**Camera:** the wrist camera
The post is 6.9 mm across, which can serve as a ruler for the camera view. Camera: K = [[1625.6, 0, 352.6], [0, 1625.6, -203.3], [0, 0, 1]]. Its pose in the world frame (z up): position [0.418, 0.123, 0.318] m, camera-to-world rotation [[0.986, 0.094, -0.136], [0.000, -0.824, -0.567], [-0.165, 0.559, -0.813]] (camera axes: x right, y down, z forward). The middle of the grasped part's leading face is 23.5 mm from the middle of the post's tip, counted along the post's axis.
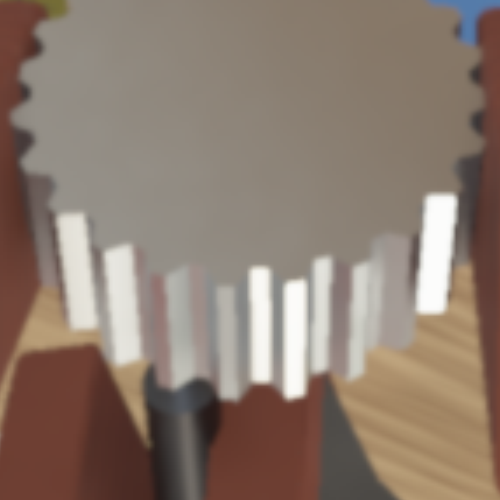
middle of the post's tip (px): [179, 369]
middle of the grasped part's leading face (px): [254, 197]
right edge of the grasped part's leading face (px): [456, 181]
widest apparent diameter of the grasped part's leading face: 413 px
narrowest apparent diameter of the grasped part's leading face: 334 px
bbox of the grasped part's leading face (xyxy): [45, 47, 459, 381]
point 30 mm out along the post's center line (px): [157, 124]
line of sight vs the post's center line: 37°
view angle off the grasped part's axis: 38°
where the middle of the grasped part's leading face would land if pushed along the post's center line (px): [262, 384]
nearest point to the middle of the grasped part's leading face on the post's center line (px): [163, 182]
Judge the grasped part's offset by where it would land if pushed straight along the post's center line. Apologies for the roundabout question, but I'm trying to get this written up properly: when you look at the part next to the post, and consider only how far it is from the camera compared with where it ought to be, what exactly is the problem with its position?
It's too close to the camera
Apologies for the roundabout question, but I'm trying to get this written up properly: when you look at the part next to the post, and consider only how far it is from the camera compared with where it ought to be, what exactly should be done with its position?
Move it farther from the camera
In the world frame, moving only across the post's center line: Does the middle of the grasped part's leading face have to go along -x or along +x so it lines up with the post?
-x
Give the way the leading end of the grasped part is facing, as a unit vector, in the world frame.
[-0.04, -1.00, -0.05]
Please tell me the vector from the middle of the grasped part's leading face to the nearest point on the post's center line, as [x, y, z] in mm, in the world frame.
[-7.6, 0.0, -0.4]
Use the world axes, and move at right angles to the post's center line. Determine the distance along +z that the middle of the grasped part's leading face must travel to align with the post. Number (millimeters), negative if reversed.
-0.4
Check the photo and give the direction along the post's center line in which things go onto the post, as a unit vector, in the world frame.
[0.00, -1.00, 0.02]
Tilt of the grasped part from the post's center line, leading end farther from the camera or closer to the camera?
farther
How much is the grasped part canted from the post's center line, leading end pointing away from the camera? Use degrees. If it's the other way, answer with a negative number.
4
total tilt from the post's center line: 4°
